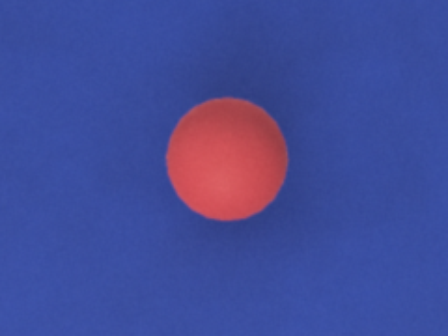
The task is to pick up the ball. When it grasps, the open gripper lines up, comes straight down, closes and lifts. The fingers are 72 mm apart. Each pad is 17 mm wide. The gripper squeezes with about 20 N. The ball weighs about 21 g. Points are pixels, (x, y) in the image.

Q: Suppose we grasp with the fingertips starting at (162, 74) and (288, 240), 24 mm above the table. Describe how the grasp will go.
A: It's held firmly, and lifts cleanly.
